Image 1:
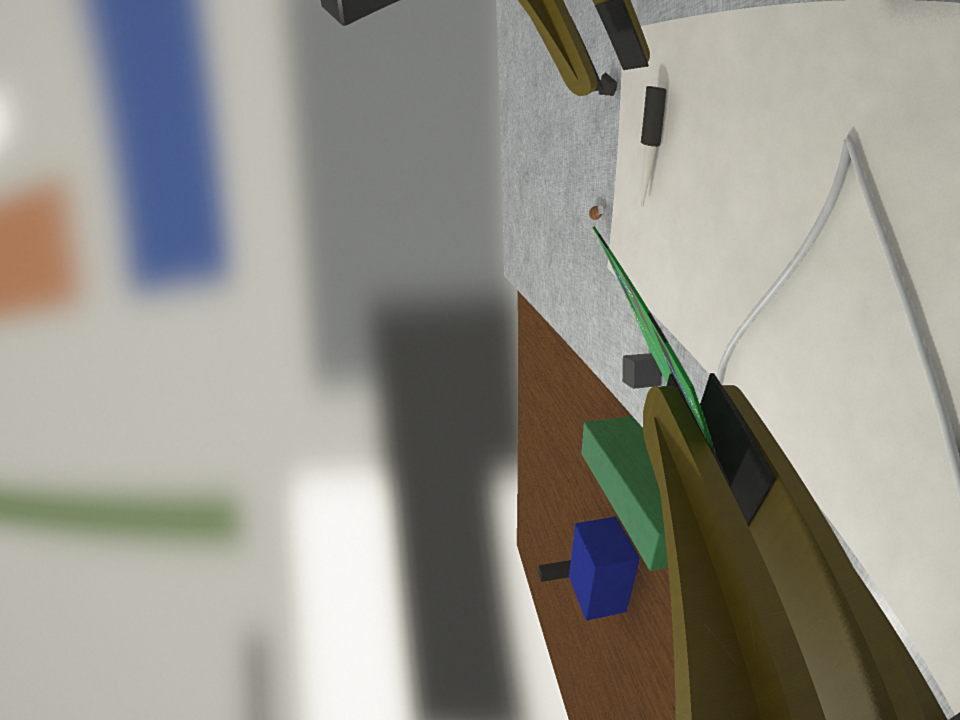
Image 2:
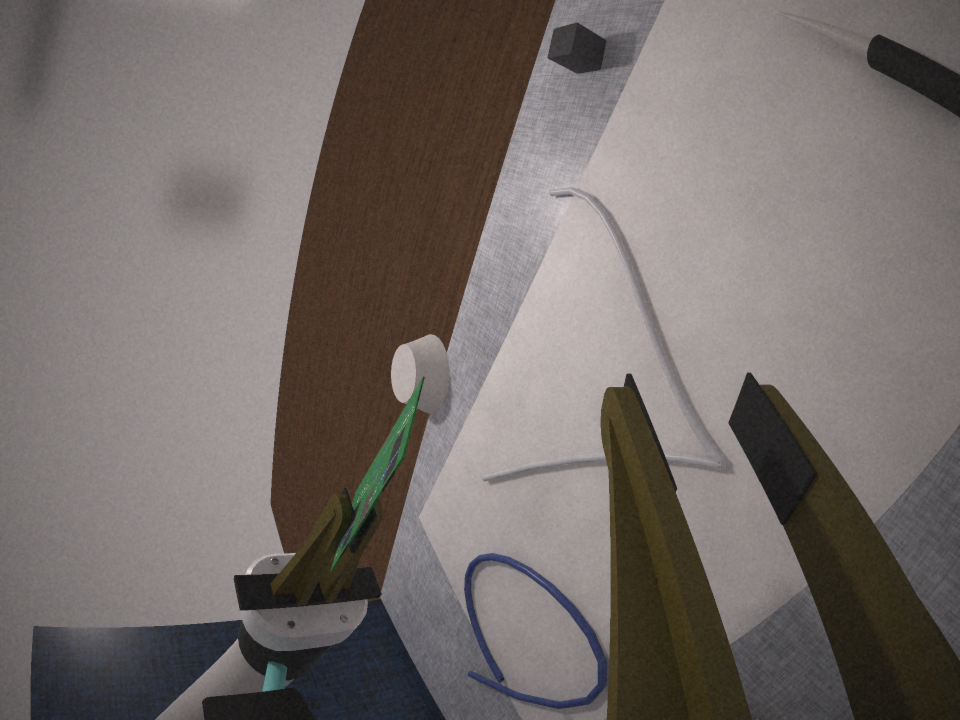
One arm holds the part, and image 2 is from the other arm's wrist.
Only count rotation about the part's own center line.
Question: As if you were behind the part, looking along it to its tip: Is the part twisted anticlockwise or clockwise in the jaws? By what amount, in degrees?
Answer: 31 deg anticlockwise

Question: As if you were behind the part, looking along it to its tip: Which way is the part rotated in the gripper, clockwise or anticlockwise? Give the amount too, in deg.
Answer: 31 deg anticlockwise
